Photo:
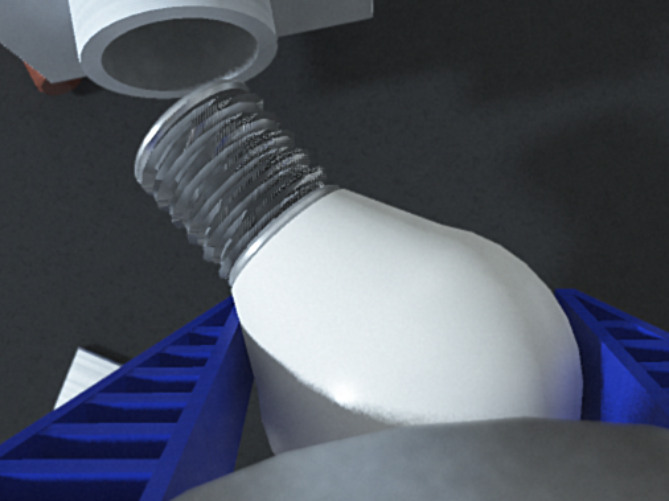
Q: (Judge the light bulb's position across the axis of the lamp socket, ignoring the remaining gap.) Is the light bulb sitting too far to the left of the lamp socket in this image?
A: Yes

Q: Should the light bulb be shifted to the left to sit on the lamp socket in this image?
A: No

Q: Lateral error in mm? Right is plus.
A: -0.7 mm

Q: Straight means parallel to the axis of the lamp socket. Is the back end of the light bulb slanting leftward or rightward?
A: It slants rightward.

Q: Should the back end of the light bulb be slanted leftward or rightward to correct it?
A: It should be slanted leftward.

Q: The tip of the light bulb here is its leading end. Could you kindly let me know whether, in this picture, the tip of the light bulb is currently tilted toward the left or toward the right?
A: The tip is tilted toward the left.

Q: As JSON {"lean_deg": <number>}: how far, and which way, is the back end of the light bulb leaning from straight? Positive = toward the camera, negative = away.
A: {"lean_deg": 9}

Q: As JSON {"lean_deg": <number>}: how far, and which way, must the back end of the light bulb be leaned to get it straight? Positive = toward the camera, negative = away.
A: {"lean_deg": -9}
